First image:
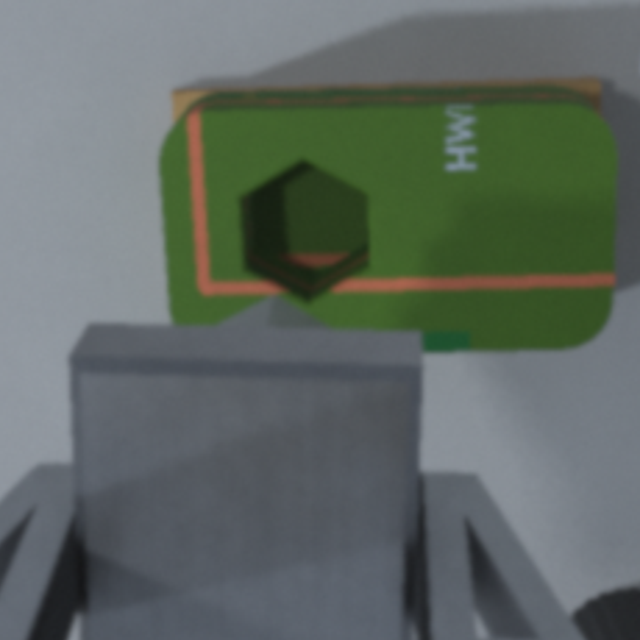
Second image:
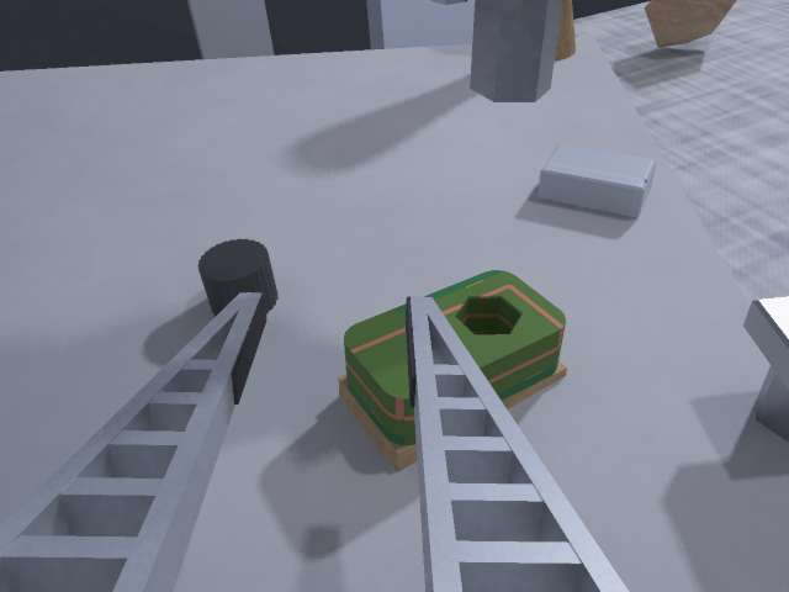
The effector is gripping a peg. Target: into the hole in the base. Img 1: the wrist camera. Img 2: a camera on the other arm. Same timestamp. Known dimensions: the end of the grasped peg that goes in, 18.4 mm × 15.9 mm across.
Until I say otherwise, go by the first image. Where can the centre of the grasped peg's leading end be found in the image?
(274, 389)
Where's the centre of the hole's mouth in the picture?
(306, 232)
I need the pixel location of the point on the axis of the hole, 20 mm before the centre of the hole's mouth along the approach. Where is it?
(299, 268)
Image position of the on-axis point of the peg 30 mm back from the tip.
(249, 508)
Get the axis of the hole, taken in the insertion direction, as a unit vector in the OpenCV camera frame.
[-0.02, -0.34, 0.94]
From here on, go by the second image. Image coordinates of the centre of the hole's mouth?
(488, 314)
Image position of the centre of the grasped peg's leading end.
(510, 88)
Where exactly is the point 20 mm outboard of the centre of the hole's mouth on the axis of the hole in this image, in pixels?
(493, 257)
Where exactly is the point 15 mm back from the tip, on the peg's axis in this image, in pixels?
(516, 20)
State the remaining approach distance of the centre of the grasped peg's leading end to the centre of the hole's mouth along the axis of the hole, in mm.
67 mm
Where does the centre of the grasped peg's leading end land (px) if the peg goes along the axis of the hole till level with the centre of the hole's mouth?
(488, 313)
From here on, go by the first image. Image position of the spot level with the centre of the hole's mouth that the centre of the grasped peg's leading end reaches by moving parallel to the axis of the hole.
(305, 234)
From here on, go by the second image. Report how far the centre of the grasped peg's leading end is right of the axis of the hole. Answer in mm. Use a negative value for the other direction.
0
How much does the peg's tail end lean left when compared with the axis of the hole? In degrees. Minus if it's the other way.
0
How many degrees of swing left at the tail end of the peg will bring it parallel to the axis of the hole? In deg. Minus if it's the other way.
0
